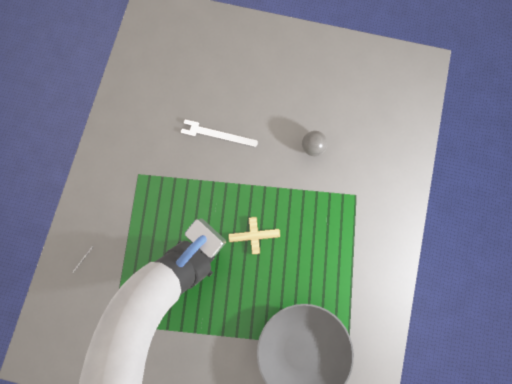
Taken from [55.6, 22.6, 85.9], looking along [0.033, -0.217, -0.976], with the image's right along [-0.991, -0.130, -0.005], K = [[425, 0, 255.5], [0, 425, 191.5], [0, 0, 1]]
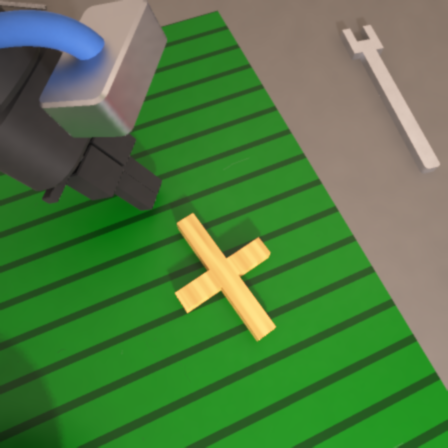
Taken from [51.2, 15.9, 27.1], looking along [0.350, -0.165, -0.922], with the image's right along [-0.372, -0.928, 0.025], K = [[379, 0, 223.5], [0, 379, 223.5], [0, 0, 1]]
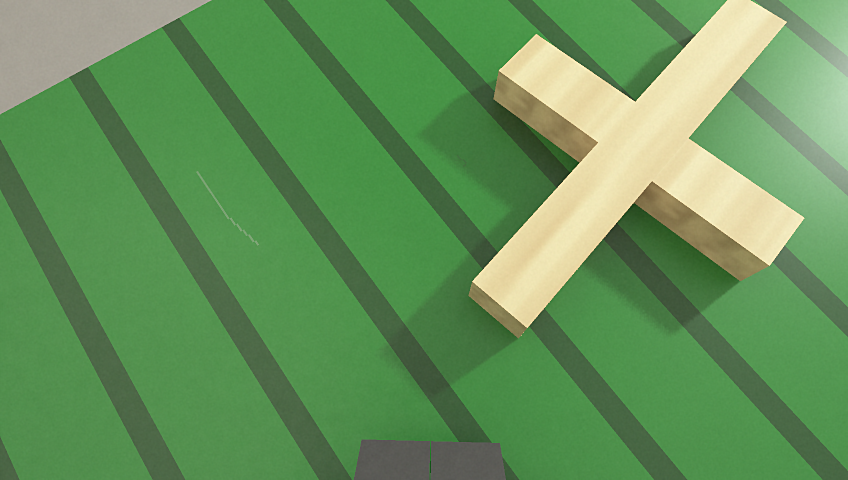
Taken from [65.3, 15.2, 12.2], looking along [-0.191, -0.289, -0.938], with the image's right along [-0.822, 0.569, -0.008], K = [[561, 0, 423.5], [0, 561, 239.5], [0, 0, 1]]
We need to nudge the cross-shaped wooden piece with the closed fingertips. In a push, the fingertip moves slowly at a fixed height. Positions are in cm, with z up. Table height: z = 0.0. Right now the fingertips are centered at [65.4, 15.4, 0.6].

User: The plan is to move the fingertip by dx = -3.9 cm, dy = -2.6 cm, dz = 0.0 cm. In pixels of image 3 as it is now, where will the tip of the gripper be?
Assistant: [506, 249]

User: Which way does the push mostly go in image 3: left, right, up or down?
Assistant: up

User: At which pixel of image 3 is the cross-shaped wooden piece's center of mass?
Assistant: [634, 153]

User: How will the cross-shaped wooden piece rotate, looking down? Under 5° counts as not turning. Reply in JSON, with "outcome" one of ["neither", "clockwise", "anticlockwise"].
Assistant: {"outcome": "clockwise"}
